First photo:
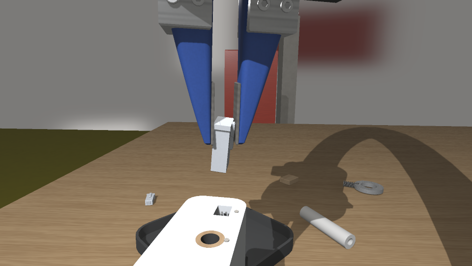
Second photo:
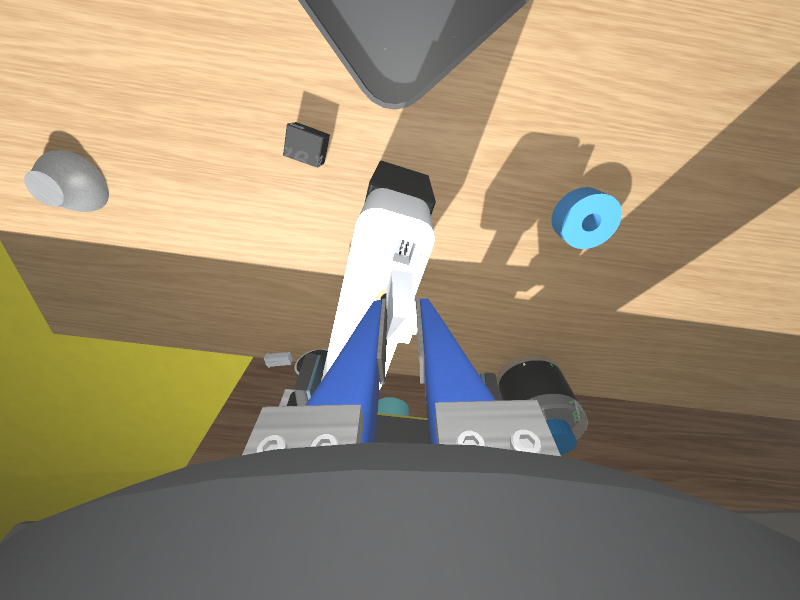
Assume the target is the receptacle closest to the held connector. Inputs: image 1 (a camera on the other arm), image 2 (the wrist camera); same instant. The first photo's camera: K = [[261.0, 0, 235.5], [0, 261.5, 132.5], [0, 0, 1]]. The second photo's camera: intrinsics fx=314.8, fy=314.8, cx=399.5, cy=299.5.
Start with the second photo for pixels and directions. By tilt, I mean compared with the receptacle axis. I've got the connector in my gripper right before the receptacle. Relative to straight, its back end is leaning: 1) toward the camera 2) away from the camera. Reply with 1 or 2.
2
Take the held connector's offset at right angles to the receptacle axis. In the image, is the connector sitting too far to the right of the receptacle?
No
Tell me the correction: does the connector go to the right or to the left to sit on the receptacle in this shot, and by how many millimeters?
To the right, 1 millimeter
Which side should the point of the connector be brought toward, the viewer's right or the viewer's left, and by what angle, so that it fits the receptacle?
The viewer's right, 4°
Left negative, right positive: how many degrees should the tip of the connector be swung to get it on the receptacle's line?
4°
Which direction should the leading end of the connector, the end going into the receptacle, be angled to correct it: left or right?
right
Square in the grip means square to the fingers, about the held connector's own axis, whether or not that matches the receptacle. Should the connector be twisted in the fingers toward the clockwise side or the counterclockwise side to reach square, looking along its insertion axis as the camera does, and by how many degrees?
the counterclockwise side, 16 degrees
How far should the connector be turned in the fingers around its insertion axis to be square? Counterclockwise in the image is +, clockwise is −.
16°
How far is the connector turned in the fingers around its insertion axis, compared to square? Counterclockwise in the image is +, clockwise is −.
-16°
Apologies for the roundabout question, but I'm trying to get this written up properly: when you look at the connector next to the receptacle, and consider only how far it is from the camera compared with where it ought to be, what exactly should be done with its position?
Move it closer to the camera
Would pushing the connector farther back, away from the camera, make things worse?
Yes
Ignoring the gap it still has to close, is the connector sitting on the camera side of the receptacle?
No
